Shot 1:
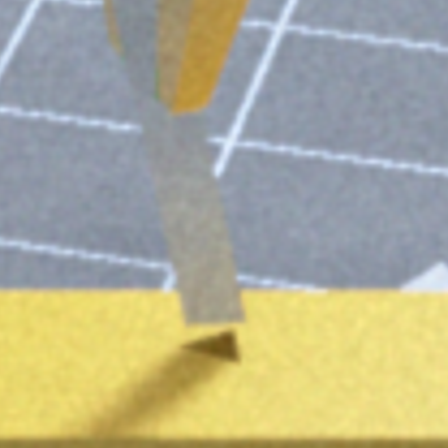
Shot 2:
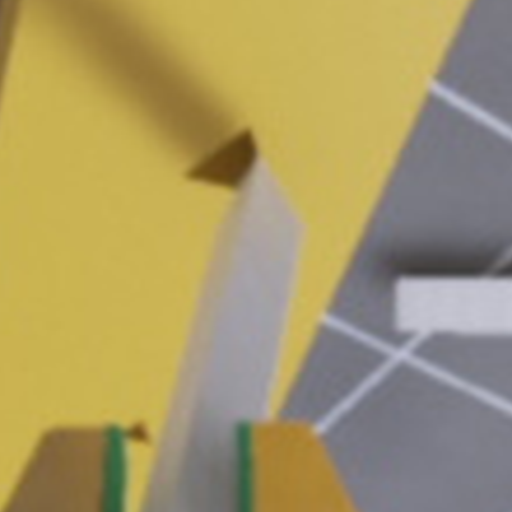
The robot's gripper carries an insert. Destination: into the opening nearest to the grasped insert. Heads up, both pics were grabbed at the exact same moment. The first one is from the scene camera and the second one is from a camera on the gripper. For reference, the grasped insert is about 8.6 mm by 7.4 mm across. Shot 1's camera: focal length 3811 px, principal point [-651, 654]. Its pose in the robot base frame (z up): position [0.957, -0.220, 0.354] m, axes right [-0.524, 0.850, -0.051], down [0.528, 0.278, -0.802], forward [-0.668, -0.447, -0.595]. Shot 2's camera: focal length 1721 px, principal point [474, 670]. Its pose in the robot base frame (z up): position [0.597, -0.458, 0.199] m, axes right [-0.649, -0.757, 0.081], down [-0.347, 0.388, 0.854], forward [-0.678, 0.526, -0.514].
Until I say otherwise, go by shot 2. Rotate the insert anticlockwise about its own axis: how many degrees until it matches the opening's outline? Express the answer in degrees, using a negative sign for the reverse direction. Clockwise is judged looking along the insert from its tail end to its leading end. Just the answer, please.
-18
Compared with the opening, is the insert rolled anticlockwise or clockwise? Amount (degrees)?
Anticlockwise, 18°
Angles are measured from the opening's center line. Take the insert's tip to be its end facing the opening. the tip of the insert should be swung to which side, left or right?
left
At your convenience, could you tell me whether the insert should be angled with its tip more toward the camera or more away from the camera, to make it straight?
Toward
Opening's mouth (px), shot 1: [217, 346]
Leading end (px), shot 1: [217, 312]
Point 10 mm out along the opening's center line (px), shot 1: [223, 285]
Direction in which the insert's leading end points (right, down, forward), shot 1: [0.31, 0.64, 0.70]
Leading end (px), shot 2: [259, 202]
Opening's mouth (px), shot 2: [234, 168]
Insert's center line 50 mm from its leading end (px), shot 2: [190, 490]
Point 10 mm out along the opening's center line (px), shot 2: [235, 240]
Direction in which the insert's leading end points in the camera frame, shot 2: [0.01, -0.66, 0.75]
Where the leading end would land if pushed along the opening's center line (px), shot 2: [259, 173]
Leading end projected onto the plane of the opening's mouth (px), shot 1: [215, 336]
